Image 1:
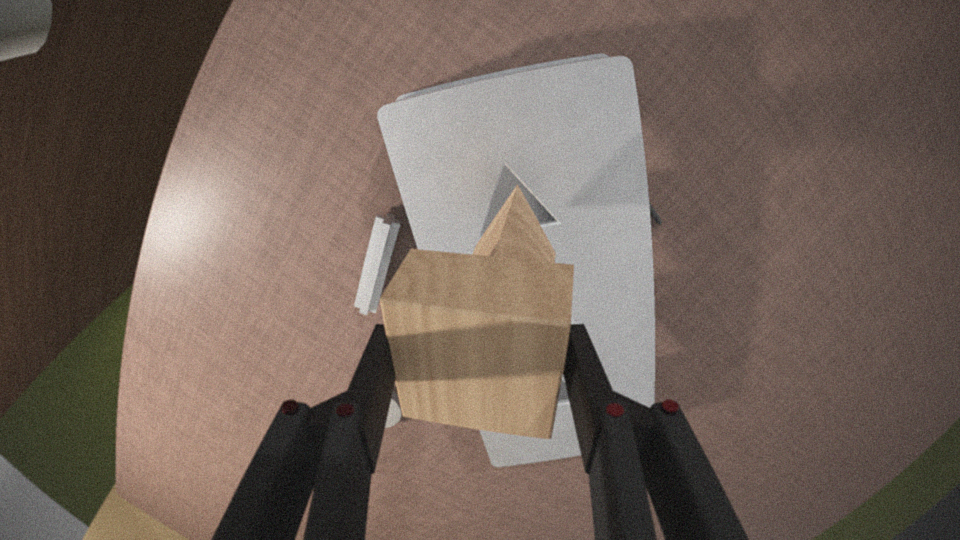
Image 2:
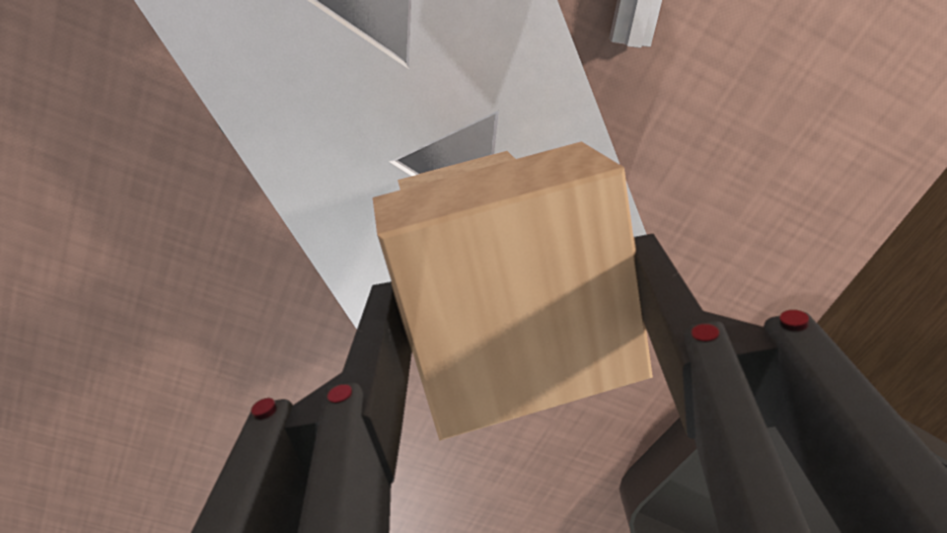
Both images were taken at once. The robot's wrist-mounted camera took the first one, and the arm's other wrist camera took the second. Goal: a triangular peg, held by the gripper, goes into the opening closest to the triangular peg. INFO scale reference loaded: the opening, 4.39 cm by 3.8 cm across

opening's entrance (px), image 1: (514, 209)
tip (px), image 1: (516, 228)
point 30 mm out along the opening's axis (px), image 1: (516, 231)
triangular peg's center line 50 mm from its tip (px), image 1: (499, 288)
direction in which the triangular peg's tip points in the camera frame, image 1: [0.20, -0.55, 0.81]
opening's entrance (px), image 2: (458, 166)
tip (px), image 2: (460, 195)
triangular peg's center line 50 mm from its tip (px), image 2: (486, 242)
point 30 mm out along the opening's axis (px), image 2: (459, 196)
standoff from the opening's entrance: 28 mm
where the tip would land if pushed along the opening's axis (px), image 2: (459, 167)
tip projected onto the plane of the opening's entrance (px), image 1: (514, 208)

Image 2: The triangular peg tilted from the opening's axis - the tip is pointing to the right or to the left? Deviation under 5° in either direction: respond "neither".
left

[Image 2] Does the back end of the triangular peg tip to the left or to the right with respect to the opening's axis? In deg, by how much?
right, 8°

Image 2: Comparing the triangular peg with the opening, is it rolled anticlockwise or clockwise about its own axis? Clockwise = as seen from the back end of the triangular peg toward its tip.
clockwise

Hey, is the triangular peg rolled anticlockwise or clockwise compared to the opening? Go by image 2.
clockwise

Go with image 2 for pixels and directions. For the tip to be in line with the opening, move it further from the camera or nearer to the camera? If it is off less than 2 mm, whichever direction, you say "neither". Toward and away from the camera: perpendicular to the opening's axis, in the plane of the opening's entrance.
neither

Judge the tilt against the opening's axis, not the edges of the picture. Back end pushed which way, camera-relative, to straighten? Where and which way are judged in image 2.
Away from the camera.

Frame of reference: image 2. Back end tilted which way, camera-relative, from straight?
Toward the camera.
